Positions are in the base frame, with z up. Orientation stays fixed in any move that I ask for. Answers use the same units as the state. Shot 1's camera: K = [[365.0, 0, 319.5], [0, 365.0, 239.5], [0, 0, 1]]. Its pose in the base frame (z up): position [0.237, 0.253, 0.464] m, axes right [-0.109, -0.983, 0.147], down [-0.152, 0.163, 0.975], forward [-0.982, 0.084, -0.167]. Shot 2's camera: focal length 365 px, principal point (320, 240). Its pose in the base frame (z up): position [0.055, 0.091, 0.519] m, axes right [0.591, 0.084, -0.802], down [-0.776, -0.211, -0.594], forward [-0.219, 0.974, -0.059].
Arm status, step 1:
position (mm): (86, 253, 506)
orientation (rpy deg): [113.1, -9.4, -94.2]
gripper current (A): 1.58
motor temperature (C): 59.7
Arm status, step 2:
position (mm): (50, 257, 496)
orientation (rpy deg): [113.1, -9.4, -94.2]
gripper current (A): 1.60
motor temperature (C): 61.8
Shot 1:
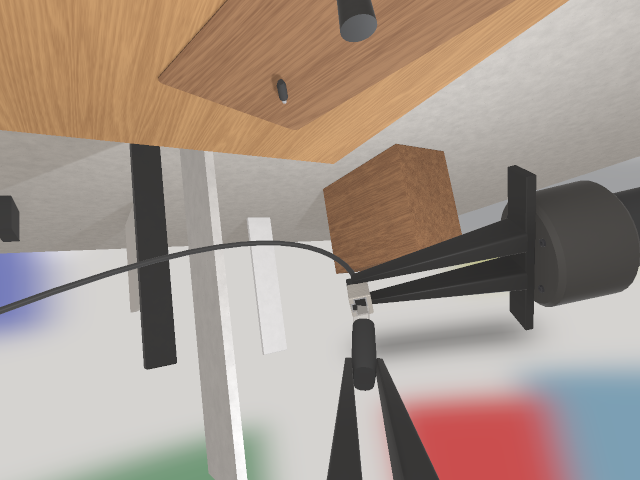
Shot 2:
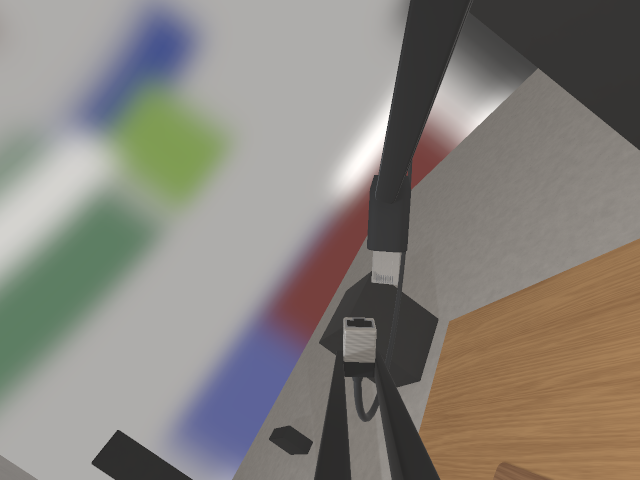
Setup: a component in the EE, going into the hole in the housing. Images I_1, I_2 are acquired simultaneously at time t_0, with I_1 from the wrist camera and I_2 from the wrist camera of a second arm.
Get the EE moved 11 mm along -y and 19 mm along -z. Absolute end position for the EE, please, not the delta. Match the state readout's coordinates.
(50, 246, 477)
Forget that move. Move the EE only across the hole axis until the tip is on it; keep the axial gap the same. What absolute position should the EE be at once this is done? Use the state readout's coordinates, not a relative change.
(44, 257, 505)
